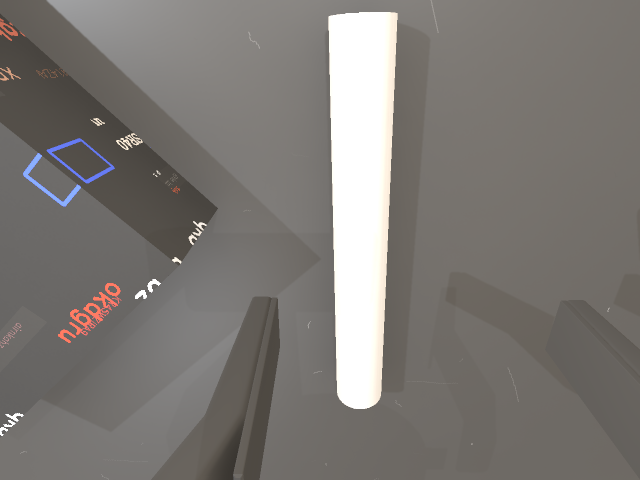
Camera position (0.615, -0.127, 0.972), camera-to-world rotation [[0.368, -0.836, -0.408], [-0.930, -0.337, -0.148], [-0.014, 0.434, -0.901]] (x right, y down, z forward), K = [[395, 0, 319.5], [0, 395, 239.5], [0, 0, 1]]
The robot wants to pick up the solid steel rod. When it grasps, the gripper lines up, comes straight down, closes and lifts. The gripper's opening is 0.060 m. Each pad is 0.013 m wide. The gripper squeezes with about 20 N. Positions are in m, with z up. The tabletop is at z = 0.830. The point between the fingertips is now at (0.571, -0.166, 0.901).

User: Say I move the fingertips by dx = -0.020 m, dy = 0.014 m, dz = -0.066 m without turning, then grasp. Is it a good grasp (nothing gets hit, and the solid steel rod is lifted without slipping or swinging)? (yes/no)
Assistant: yes
